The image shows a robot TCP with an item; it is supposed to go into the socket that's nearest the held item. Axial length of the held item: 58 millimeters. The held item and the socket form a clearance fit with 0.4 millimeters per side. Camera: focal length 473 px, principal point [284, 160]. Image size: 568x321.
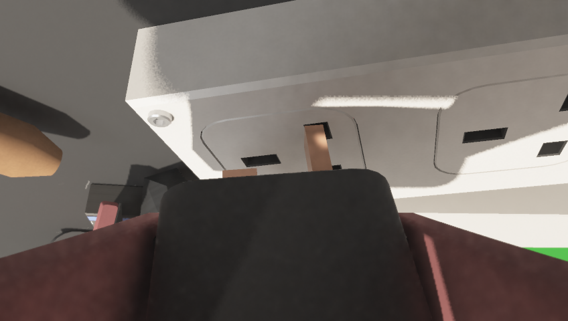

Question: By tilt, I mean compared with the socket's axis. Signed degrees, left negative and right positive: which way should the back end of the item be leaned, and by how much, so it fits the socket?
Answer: -5°
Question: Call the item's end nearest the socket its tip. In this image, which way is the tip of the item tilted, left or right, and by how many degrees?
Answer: Left, 5 degrees
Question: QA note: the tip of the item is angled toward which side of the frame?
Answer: Left
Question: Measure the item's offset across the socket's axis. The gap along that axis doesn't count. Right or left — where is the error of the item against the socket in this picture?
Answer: Left
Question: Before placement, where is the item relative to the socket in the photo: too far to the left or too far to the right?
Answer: It's too far to the left.
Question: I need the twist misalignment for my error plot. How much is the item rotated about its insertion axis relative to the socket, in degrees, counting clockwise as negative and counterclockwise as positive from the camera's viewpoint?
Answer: -14°
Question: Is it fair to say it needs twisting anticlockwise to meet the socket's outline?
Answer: Yes
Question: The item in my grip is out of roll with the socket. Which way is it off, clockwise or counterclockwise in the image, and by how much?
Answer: Clockwise, by 14°.
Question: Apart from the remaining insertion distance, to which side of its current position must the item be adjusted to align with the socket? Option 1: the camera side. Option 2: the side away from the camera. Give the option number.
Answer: 2
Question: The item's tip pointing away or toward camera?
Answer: away
